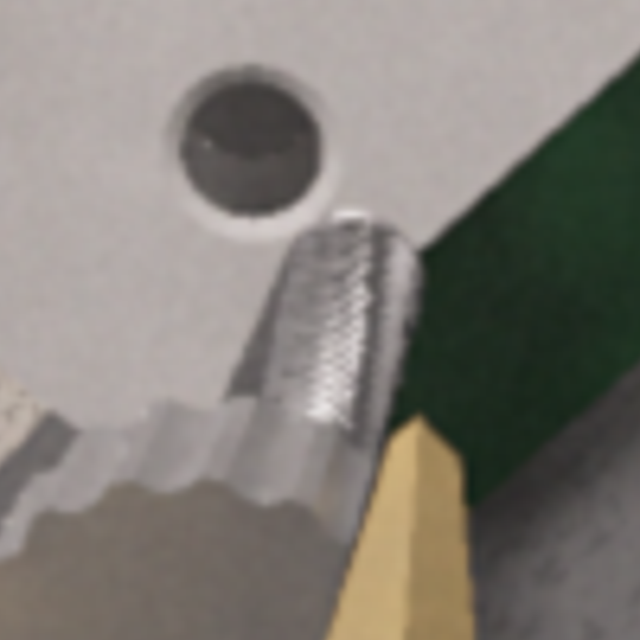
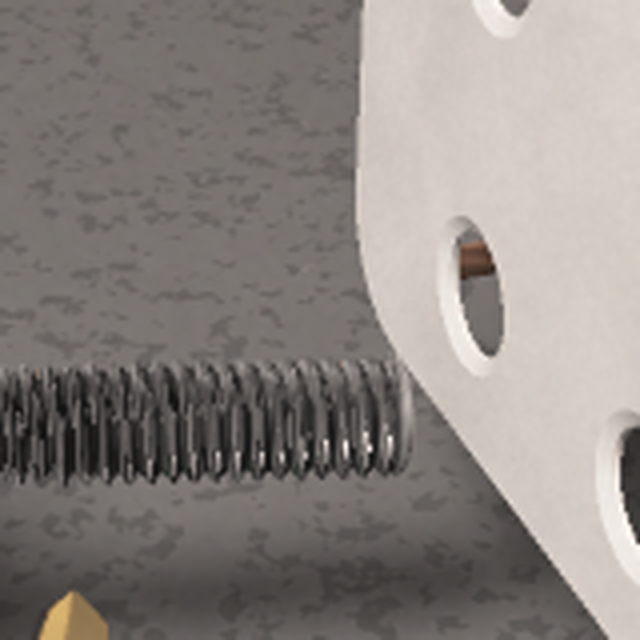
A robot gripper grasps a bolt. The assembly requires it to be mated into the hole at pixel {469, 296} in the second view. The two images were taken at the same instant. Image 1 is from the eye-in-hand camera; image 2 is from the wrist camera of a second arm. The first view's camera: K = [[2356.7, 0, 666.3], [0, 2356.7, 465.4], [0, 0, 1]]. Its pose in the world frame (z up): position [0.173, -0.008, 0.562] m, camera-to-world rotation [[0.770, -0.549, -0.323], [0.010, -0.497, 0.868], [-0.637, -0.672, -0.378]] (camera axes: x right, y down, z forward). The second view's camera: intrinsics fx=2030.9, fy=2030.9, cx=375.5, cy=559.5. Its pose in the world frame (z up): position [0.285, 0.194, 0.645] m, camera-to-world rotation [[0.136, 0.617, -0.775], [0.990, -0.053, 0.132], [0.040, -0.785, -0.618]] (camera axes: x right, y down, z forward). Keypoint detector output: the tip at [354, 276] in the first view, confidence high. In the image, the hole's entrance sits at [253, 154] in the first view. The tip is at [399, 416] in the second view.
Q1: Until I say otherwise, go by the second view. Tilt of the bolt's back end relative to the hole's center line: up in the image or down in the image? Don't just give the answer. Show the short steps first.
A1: Tip at [399, 416]
30 mm back along its center line: [166, 422]
If it were straight, that would be at [175, 459]
The difference has a component of 38.1 px up in the image
At about 8.08 px/mm, that's 38.1 / 8.08 = 4.7 mm
Its back end leans asin(4.7 / 30) = 9° that way, so its tip points down in the image
So: up

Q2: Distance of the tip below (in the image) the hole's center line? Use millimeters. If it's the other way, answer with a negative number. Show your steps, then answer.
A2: Tip at [399, 416], hole at [469, 296]
Gap along the axis ≈ 8.6 mm
Pushed straight in, it lands at [460, 404]
Its miss has a component of 103.9 px down in the image
Scale that way ≈ 7.91 px/mm
Offset = 103.9 / 7.91 = 13.1 mm
So: 13.1

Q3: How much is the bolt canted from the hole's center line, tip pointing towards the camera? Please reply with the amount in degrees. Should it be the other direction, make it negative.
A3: 6

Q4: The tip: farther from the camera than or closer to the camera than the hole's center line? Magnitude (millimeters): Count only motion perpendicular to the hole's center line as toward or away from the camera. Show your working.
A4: The second view: tip at [399, 416], hole at [469, 296]
The first view: tip at [354, 276], hole at [253, 154]
Let g be the gap along the axis, d the offset away from the second view's camera, and s the offset downward in the second view
s ≈ 13.1 mm
In the second view it looks 11.4 mm out along the axis: 0.92 g + 0.38 d - 0.01 s = 11.4
In the first view it looks 14.2 mm out along the axis: 0.22 g + 0.94 d + 0.26 s = 14.2
Solving: g = 8.6 mm, d = 9.5 mm
So: farther, 9.5 mm

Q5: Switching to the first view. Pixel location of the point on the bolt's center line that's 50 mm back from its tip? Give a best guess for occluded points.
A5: [289, 456]

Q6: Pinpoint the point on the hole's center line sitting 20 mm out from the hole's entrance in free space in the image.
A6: [256, 196]

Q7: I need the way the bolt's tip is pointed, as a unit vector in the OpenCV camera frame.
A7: [0.00, -0.41, 0.91]

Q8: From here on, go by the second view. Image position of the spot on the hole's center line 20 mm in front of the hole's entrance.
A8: [319, 323]

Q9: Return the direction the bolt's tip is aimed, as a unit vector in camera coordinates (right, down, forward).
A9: [0.97, -0.04, 0.23]

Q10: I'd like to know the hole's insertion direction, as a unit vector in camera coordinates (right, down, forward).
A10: [0.93, -0.20, 0.32]

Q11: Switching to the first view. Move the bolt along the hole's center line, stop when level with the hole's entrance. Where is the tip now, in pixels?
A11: [350, 255]
